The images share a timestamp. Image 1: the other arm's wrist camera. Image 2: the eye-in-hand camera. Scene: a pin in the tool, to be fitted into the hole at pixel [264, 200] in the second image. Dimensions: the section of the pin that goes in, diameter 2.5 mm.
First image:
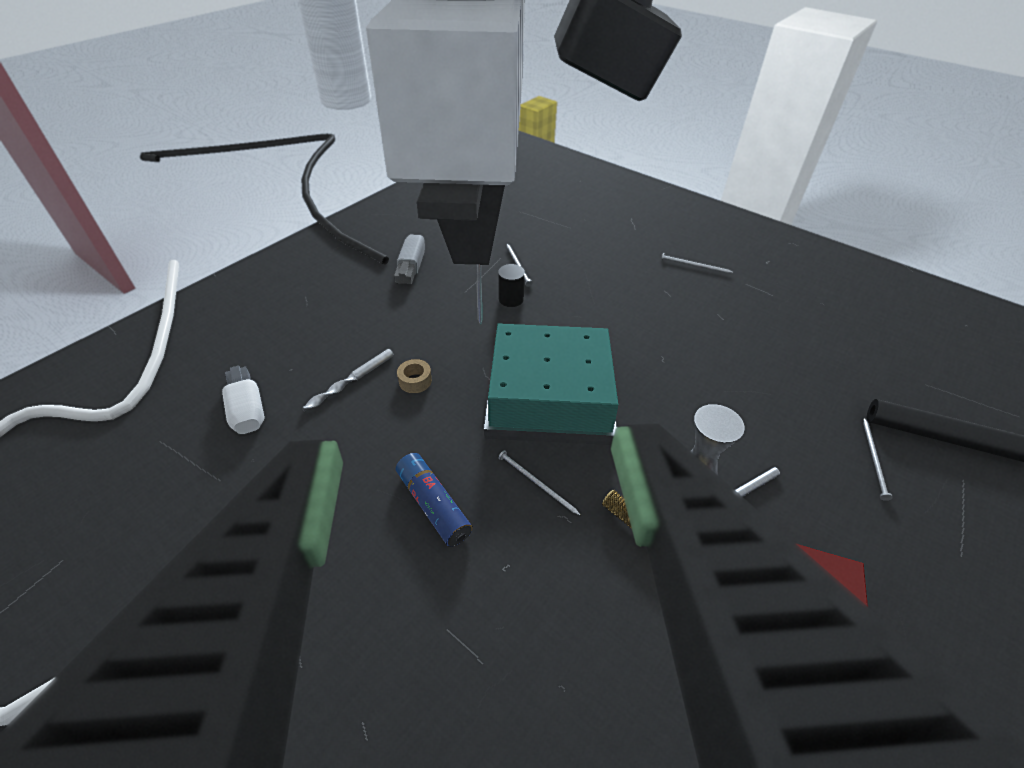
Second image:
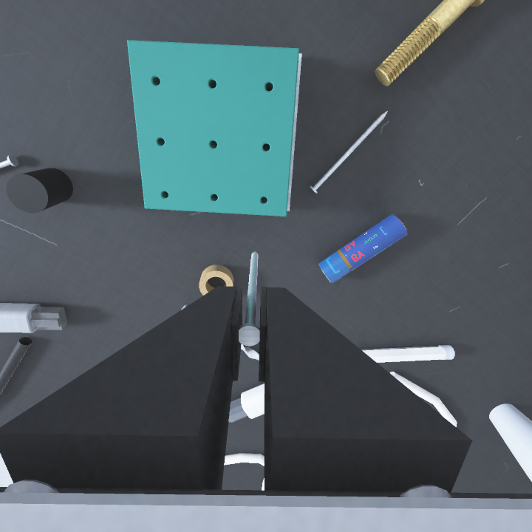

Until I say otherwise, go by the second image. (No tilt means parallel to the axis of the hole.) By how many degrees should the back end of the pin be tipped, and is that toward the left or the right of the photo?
3°, toward the left.

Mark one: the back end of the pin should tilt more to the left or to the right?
left

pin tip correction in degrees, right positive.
3

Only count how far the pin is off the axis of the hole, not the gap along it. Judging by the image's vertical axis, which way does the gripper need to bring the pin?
Up

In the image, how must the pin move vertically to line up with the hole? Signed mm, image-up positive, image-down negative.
+11 mm

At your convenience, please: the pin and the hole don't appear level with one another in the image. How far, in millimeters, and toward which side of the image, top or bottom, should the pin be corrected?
Toward the top, 11 mm

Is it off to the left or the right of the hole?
left

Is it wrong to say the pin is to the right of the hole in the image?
Yes
